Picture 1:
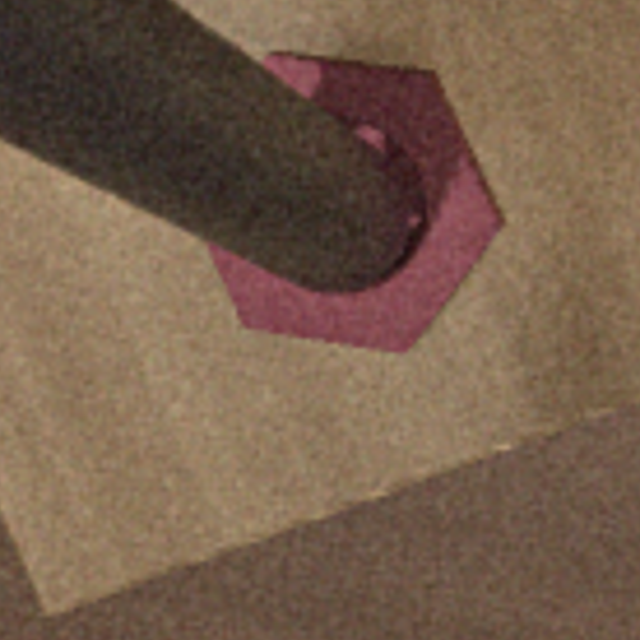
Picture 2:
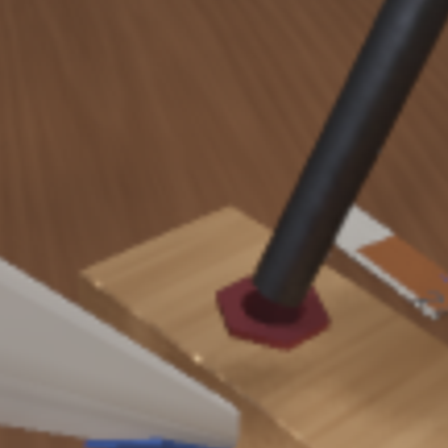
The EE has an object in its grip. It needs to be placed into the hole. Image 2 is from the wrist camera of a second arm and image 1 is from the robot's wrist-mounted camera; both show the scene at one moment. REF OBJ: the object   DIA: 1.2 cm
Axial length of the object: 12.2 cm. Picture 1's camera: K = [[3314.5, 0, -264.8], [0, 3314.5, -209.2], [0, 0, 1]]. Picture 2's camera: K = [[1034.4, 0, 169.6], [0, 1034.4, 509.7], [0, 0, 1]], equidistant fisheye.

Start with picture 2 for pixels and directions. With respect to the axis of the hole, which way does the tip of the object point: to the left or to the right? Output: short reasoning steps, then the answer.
Tip at (277, 289)
50 mm back along its center line: (383, 74)
If it were straight, that would be at (306, 66)
The difference has a component of 79.3 px to the right
At about 5.54 px/mm, that's 79.3 / 5.54 = 14.3 mm
Its rear end leans asin(14.3 / 50) = 17° that way, so its tip points to the left
So: left
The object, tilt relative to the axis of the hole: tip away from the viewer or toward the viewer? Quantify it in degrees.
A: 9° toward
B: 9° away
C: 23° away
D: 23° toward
A
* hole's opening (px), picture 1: (335, 204)
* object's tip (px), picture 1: (331, 213)
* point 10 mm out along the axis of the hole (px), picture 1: (307, 231)
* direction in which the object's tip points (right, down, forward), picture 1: [0.38, 0.24, 0.89]
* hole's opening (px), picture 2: (273, 305)
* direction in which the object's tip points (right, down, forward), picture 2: [-0.35, 0.70, 0.63]
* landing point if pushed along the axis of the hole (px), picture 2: (275, 307)
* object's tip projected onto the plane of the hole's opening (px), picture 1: (344, 201)
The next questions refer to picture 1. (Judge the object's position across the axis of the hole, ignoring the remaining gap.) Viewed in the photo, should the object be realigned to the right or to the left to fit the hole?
Left
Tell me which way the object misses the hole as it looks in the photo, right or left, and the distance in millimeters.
Right, 0.6 millimeters
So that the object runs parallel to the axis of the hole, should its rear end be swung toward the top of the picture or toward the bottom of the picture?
down
